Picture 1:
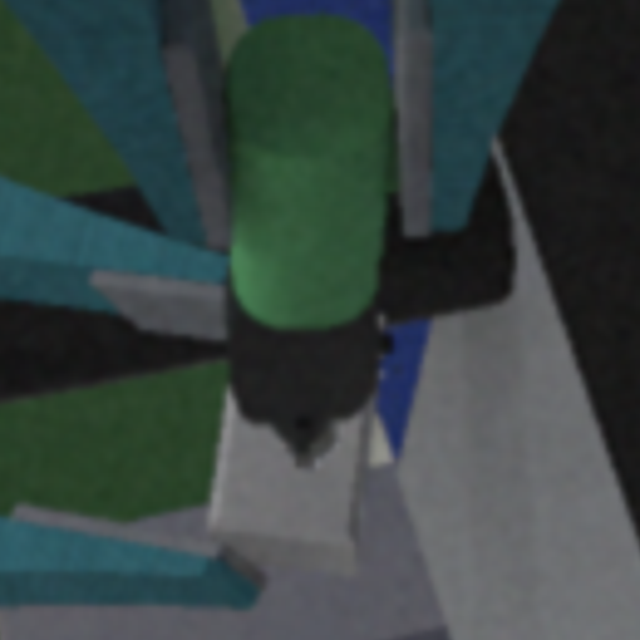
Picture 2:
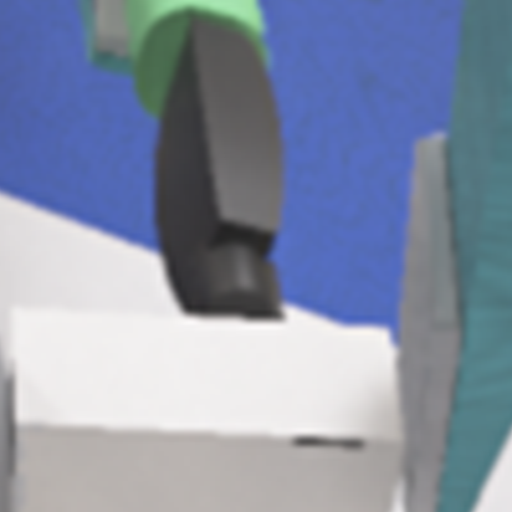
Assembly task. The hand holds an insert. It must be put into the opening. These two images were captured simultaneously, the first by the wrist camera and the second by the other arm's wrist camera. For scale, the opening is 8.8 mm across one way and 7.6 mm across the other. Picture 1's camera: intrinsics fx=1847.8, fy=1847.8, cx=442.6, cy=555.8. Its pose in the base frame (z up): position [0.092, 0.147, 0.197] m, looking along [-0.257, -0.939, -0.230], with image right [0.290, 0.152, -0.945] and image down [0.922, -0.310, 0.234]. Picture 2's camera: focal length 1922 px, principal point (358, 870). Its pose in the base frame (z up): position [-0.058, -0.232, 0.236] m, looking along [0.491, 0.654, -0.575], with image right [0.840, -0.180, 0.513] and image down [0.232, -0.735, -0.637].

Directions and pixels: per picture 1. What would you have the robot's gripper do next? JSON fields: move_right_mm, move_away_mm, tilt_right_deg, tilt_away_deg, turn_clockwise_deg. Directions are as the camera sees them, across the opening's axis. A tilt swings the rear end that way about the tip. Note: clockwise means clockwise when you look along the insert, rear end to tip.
{"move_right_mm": 1.2, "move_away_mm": 3.3, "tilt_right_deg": -2, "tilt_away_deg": 0, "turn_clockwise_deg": 12}
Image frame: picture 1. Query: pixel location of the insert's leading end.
(299, 419)
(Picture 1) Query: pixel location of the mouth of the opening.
(310, 431)
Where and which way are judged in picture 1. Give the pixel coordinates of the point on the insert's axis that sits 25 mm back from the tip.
(301, 342)
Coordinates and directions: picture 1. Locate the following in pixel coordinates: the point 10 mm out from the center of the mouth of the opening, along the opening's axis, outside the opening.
(308, 404)
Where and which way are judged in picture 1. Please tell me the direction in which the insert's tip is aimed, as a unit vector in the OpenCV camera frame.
[-0.09, 0.28, 0.96]
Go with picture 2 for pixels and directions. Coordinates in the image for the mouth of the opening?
(211, 414)
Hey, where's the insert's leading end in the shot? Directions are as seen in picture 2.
(237, 319)
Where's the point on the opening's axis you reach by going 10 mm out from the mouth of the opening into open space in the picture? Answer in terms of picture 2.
(203, 345)
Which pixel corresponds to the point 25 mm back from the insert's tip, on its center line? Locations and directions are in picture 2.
(216, 177)
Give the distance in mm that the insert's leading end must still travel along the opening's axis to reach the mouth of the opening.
13.6 mm
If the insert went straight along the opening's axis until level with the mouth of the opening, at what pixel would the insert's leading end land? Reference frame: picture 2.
(249, 411)
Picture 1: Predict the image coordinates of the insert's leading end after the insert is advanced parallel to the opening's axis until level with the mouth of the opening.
(302, 456)
